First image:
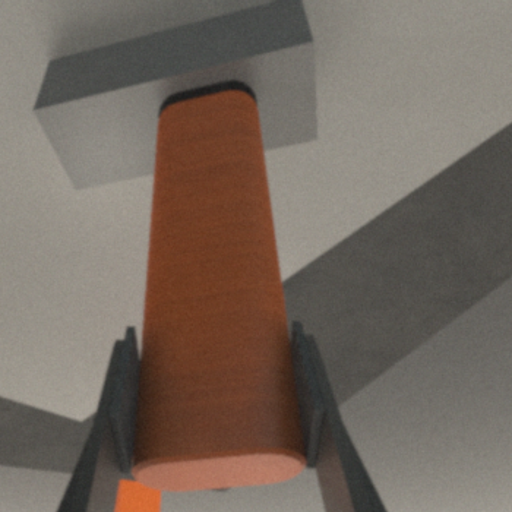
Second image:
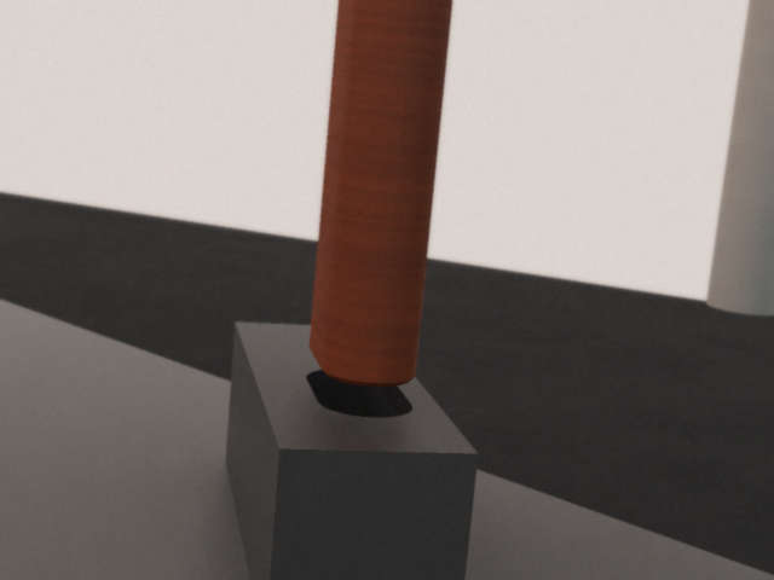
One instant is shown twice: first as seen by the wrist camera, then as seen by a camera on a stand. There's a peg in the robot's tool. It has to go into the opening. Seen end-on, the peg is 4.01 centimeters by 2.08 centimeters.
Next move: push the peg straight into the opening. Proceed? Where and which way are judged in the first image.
Yes. It's lined up and straight, so slide it straight in.

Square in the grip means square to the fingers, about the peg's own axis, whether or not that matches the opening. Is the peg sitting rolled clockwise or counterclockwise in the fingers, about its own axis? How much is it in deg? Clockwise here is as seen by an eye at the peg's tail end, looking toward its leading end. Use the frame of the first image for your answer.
counterclockwise, 11 degrees

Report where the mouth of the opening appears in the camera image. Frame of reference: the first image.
x=207, y=112

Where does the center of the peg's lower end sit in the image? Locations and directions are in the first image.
x=207, y=121

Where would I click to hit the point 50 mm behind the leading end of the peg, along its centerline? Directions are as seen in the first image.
x=210, y=204

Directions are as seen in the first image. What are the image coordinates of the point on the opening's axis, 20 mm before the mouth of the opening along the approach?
x=208, y=141

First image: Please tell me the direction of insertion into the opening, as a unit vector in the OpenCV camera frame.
[-0.01, -0.83, 0.56]

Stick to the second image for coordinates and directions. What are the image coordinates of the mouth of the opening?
x=357, y=391

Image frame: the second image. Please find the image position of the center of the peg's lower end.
x=360, y=364

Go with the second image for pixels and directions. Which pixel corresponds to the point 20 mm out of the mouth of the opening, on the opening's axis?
x=365, y=305

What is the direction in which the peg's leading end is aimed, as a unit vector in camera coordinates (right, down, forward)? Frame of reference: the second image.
[-0.09, 0.98, 0.18]

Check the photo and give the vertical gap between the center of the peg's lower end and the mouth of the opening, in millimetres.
6 mm

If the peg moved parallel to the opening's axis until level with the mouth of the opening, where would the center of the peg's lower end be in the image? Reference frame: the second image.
x=357, y=391

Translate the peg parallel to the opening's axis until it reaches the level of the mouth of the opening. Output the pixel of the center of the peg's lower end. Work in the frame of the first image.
x=207, y=112
